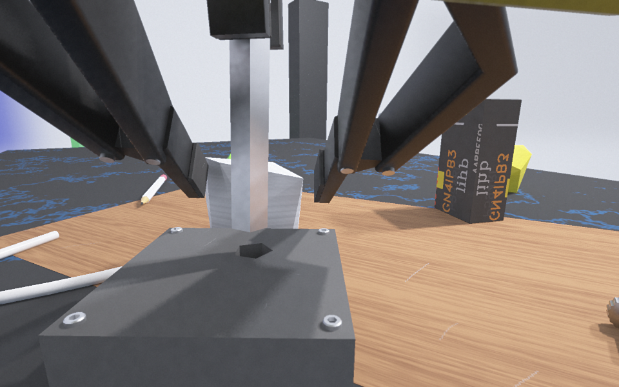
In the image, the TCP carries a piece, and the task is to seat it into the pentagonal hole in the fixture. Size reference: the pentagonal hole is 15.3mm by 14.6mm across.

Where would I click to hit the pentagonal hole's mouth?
(252, 250)

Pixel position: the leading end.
(249, 225)

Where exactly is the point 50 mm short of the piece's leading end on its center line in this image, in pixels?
(249, 89)

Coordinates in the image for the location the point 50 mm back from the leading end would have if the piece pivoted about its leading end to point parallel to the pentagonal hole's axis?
(244, 89)

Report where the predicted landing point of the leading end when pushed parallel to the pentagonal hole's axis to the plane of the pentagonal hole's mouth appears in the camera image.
(250, 254)

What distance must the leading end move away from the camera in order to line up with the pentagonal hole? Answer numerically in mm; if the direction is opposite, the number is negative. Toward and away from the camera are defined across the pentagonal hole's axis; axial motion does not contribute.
3.7

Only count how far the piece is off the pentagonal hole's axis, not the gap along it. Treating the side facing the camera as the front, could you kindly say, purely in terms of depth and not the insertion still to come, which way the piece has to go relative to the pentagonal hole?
Toward the back

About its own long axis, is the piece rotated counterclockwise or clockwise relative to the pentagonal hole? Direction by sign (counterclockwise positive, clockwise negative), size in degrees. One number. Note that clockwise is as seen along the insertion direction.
-6
